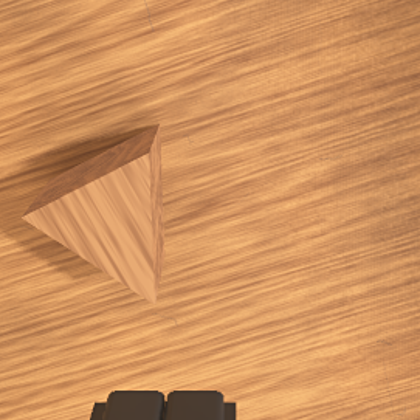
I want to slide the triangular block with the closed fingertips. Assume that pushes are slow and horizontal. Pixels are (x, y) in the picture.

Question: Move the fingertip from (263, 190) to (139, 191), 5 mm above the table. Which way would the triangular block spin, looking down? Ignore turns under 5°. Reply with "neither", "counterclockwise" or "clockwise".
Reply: neither
